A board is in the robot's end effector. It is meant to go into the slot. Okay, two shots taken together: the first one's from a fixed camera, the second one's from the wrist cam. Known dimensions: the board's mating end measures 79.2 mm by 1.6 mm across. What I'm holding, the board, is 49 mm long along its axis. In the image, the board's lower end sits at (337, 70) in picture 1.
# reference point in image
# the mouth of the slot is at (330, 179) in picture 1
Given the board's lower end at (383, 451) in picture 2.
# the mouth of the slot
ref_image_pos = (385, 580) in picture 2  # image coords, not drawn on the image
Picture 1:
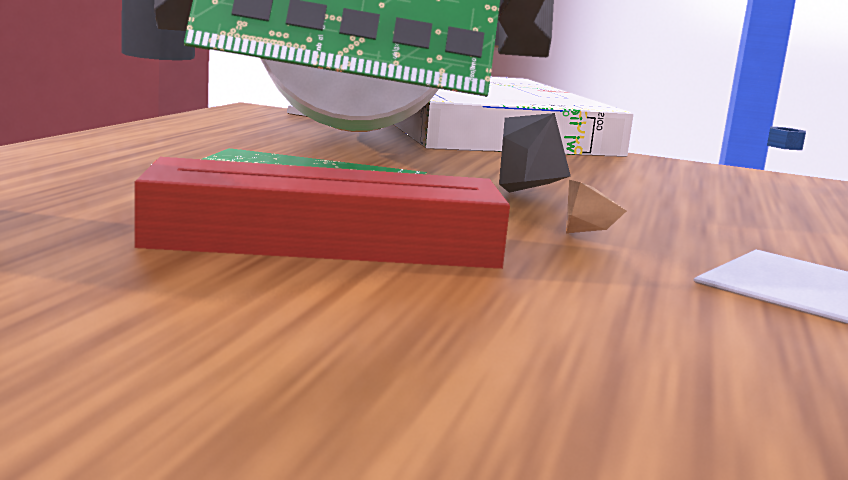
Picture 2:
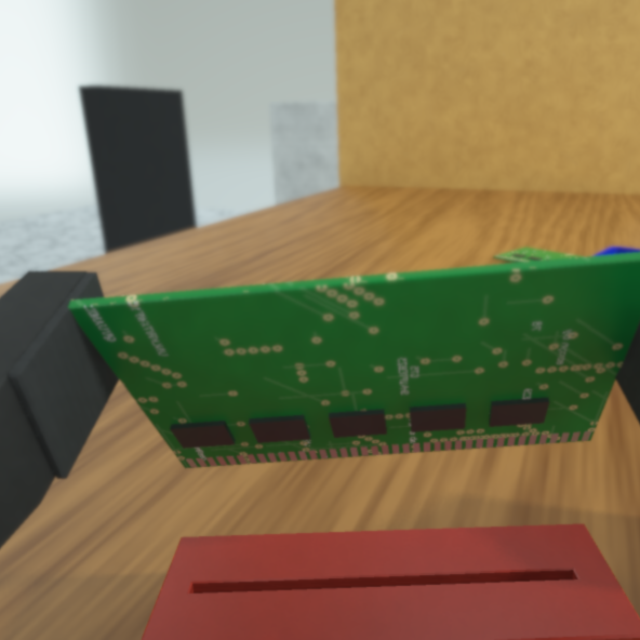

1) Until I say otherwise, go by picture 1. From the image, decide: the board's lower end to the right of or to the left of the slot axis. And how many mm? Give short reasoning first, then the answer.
Bottom at (337, 70), slot at (330, 179)
Gap along the axis ≈ 29.2 mm
Pushed straight in, it lands at (331, 181)
Its miss has a component of 0.3 px right
Scale that way ≈ 3.74 px/mm
Offset = 0.3 / 3.74 = 0.1 mm
Answer: Right, 0.1 mm
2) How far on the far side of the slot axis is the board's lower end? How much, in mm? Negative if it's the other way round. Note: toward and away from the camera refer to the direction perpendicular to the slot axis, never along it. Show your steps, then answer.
Picture 1: bottom at (337, 70), slot at (330, 179)
Picture 2: bottom at (383, 451), slot at (385, 580)
Let g be the gap along the axis, d the offset away from picture 1's camera, and s the offset to the right in picture 1
s ≈ 0.1 mm
In picture 1 it looks 28.1 mm out along the axis: 0.98 g + 0.21 d = 28.1
In picture 2 it looks 22.9 mm out along the axis: 0.72 g - 0.69 d - 0.04 s = 22.9
Solving: g = 29.2 mm, d = -2.7 mm
Answer: -2.7
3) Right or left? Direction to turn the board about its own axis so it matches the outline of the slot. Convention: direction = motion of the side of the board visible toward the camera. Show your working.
Across its bottom, its midline runs from (190, 45) to (481, 95)
Matched to the slot, that would run from (190, 43) to (480, 97)
So it's rolled about 2° left
Answer: Right
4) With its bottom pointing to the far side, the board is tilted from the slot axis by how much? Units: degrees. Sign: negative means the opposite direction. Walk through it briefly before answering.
If it were straight, the board would be seen about 85° from end-on
It's seen about 115° from end-on
Its tail end leans 115 - 85 = 30° to the far side, so its bottom points to the near side
Answer: -30
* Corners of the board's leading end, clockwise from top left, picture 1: (190, 44), (481, 93), (480, 96), (191, 47)
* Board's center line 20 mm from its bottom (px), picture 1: (349, 2)
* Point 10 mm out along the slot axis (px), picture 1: (333, 142)
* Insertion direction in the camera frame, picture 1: [-0.09, 0.96, 0.27]
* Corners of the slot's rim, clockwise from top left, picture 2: (195, 582), (570, 568), (575, 578), (192, 592)
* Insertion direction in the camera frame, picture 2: [0.01, 0.95, 0.32]
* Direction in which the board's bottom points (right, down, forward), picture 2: [0.09, 0.65, 0.76]
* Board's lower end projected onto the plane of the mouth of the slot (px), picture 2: (384, 571)
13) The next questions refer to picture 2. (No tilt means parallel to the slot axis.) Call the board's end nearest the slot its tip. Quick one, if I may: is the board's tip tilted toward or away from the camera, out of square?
Away
